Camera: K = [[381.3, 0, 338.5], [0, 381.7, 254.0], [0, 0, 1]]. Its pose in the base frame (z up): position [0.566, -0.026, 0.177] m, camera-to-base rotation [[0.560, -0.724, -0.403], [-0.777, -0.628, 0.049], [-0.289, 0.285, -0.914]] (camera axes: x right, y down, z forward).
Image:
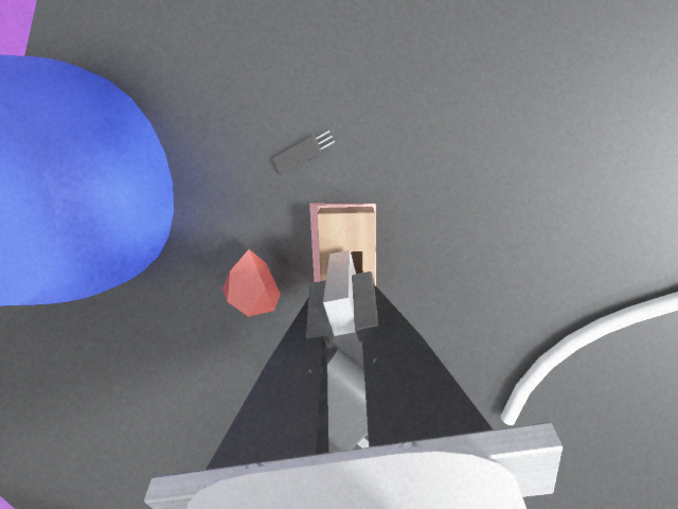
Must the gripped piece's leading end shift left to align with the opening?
No
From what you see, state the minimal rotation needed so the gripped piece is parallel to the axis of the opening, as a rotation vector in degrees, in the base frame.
[-5, 6, 2]
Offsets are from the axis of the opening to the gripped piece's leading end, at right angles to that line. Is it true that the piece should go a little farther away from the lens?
Yes
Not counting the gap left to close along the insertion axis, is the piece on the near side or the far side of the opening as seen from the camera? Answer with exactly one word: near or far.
near
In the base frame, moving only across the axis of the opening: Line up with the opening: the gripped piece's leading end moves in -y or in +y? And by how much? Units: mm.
4.1 mm -y
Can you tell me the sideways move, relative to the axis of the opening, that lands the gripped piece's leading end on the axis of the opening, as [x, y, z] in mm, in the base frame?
[-0.1, -4.1, -0.8]
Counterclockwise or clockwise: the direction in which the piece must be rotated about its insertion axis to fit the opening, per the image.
clockwise
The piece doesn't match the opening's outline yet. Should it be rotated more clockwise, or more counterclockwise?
It should be rotated more clockwise.
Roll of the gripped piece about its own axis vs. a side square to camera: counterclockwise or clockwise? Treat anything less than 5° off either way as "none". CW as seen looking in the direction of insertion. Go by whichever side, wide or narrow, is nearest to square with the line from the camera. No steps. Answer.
Counterclockwise
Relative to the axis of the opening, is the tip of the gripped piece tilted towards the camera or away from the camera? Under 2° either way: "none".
Towards
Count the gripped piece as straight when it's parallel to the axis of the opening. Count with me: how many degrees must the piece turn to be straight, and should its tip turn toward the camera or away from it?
8 degrees, away from the camera.
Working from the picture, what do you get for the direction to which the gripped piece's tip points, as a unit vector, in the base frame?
[-0.04, 0.28, -0.96]
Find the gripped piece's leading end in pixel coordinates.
(343, 266)
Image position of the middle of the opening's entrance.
(351, 268)
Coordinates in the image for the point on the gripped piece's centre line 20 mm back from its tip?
(342, 288)
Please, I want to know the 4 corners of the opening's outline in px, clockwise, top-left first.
(338, 251), (362, 251), (363, 285), (339, 285)
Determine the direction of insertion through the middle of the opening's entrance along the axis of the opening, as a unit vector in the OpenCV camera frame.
[0.04, -0.29, 0.96]
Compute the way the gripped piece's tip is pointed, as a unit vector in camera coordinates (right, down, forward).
[0.04, -0.42, 0.90]
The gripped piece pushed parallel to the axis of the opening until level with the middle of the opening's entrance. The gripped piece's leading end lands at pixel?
(343, 263)
